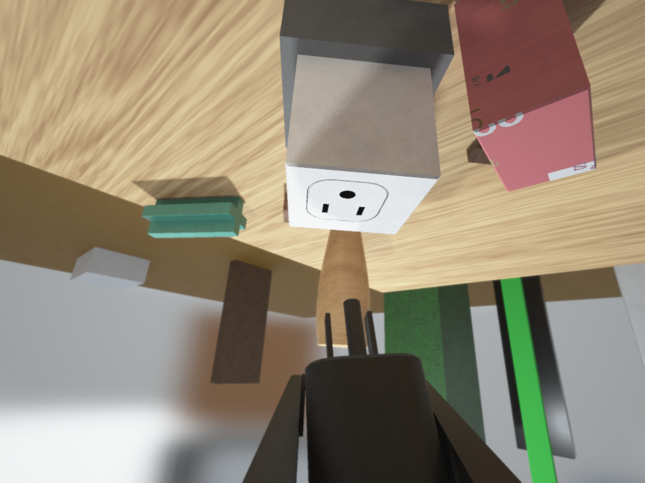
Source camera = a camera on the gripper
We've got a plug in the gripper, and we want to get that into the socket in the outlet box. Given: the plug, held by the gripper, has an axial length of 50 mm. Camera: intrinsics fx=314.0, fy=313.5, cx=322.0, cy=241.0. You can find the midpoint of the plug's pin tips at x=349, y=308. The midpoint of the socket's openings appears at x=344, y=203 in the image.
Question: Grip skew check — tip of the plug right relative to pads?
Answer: no

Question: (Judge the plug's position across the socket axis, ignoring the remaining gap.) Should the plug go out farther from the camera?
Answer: Yes

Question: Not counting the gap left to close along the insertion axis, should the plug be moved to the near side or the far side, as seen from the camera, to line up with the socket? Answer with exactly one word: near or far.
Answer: far

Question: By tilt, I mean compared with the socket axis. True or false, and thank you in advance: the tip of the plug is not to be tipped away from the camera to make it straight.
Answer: True

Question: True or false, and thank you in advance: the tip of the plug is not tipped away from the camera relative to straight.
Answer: False
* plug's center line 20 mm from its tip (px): x=357, y=381
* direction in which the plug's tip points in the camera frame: [-0.06, -0.83, 0.55]
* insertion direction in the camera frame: [0.05, -0.93, 0.36]
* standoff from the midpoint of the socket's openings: 36 mm
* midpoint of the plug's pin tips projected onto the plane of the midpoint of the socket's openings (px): x=351, y=200
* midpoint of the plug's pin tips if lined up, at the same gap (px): x=341, y=309
